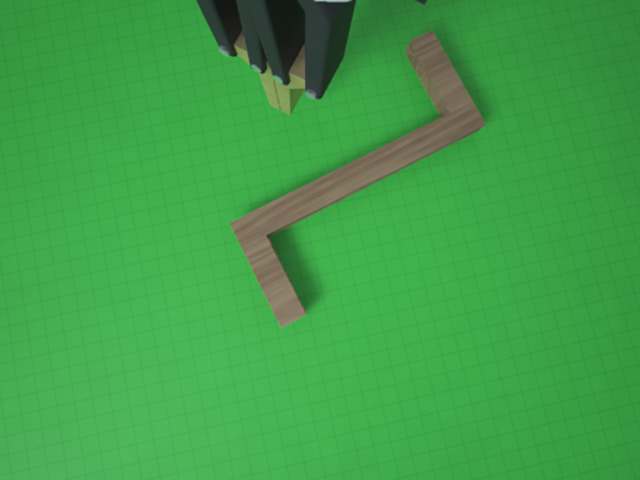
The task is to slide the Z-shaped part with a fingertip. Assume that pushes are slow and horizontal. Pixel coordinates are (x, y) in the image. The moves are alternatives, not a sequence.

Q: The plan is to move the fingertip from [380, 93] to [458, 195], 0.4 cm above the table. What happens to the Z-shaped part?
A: It slides, and turns clockwise by about 30° (seen from above).

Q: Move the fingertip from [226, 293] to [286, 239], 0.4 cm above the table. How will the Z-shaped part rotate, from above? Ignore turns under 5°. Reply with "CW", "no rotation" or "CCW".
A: no rotation

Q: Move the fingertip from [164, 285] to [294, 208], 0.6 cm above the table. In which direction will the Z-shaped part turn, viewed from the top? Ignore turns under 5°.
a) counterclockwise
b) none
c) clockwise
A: b

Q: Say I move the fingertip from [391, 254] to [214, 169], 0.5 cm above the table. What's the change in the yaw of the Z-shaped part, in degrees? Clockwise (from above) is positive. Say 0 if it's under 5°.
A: 28

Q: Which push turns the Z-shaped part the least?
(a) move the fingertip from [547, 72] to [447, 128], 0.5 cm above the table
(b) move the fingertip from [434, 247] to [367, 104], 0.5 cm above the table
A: (a)

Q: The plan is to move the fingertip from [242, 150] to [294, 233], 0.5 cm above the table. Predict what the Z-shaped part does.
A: It slides, and turns counterclockwise by about 15° (seen from above).

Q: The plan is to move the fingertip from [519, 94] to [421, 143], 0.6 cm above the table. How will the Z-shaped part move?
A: It slides along with almost no turn.

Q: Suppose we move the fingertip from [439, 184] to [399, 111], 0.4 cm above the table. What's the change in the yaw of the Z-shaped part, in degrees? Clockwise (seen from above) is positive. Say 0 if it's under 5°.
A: -23

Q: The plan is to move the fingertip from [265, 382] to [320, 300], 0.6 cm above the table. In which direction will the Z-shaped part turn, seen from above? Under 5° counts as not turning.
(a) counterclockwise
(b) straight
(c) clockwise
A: b

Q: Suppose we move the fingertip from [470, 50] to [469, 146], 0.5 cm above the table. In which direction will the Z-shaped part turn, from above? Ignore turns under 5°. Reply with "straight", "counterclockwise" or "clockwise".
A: clockwise
